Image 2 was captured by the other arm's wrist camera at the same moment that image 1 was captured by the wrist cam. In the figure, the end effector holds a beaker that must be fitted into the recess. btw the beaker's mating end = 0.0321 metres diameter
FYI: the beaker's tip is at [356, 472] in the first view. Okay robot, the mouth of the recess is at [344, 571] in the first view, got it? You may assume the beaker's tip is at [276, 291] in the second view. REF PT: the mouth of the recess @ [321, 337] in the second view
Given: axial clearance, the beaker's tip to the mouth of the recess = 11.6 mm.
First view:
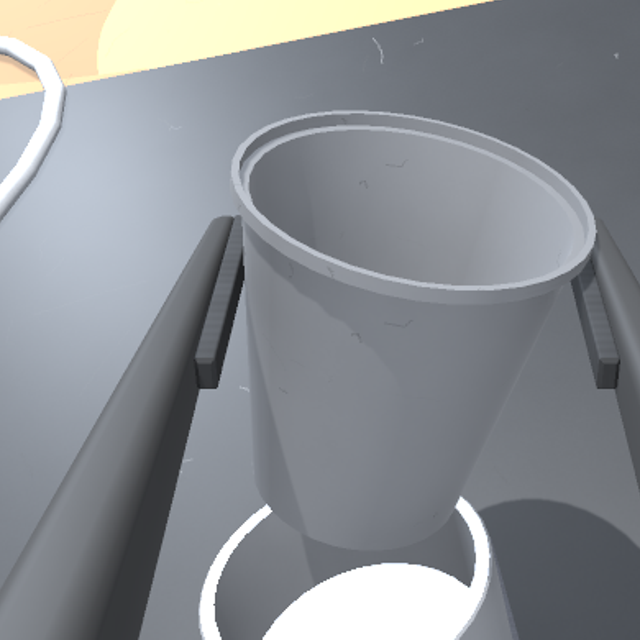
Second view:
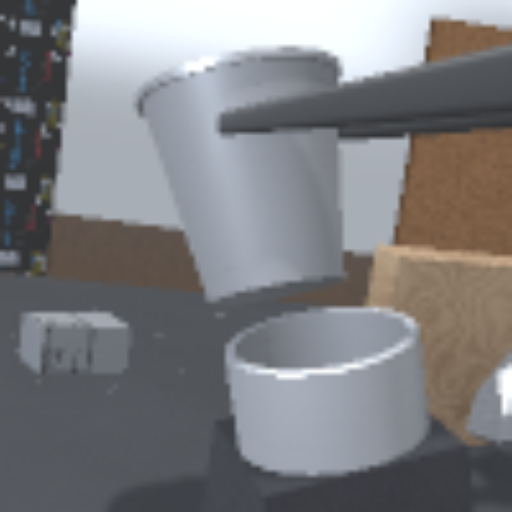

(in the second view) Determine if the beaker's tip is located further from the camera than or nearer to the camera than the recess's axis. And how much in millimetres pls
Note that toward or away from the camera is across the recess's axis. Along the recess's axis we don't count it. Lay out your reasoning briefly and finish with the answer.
The second view: tip at [276, 291], recess at [321, 337]
The first view: tip at [356, 472], recess at [344, 571]
Let g be the gap along the axis, d the offset away from the second view's camera, and s the offset to the right in the second view
s ≈ -8.9 mm
In the second view it looks 11.9 mm out along the axis: 0.95 g + 0.32 d + 0.01 s = 11.9
In the first view it looks 6.3 mm across the axis (right is positive): 0.92 d - 0.39 s = 6.3
Solving: g = 11.6 mm, d = 3.1 mm
=> Further, 3.1 mm
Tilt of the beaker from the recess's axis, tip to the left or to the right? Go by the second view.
Right
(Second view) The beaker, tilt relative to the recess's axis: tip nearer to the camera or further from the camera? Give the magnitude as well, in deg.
Nearer, 22°
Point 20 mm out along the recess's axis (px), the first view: [313, 473]
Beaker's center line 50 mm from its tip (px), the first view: [415, 189]
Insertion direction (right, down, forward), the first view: [0.20, 0.87, 0.45]
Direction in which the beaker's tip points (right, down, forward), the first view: [-0.18, 0.87, 0.45]
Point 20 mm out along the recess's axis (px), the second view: [310, 255]
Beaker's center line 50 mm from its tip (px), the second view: [238, 85]
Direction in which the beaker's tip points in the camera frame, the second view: [0.19, 0.98, -0.08]
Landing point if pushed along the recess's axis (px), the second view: [283, 338]
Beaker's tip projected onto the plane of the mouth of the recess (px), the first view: [372, 527]
